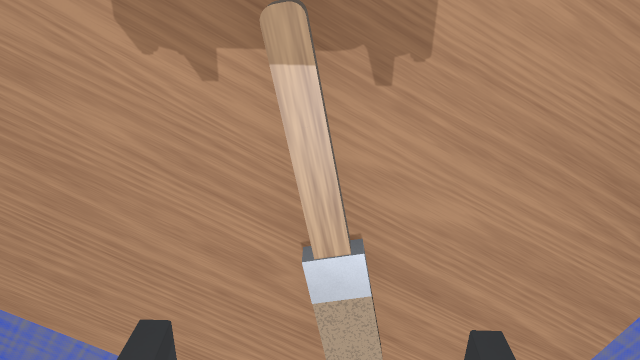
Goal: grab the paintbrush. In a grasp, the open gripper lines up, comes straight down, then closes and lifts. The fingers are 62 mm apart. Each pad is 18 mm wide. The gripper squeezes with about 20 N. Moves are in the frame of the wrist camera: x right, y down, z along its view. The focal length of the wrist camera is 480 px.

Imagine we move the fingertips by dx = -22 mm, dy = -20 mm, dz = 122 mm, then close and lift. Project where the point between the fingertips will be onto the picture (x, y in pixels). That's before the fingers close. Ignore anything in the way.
(271, 217)

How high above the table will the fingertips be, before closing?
9 mm

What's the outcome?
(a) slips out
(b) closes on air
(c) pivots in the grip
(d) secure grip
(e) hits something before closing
e

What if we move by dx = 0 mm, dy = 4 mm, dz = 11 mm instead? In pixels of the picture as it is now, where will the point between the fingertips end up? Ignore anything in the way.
(319, 357)

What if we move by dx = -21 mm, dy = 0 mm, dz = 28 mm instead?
(241, 319)

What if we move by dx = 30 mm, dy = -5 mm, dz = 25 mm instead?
(433, 305)

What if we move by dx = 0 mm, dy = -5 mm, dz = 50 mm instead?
(319, 283)

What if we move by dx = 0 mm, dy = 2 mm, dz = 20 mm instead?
(319, 334)
